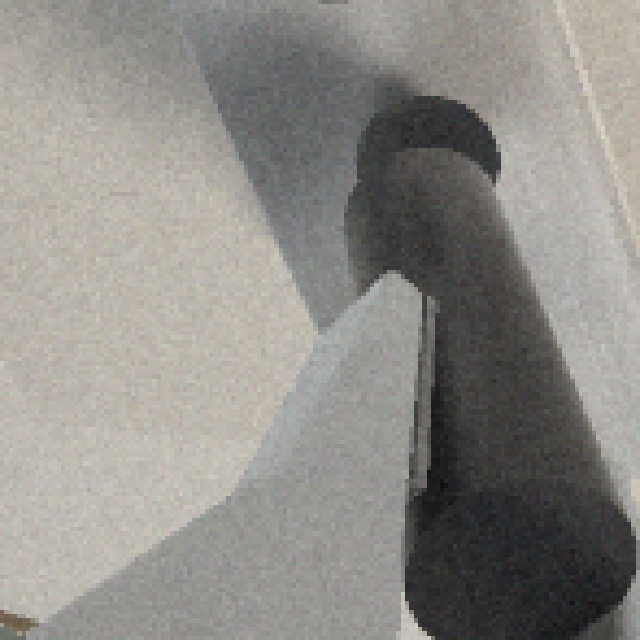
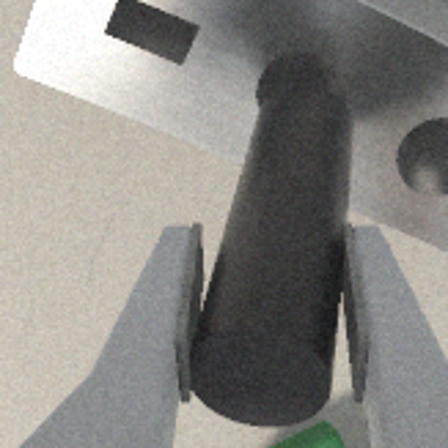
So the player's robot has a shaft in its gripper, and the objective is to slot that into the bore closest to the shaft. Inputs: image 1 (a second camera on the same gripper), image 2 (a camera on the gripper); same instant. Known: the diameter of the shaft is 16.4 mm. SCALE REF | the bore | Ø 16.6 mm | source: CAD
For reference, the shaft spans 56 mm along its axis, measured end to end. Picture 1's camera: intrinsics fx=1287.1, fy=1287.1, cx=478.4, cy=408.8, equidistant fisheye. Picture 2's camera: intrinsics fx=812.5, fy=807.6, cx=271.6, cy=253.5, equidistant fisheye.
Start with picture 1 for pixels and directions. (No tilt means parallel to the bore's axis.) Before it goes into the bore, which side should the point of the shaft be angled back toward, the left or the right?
It should be angled back toward the right.
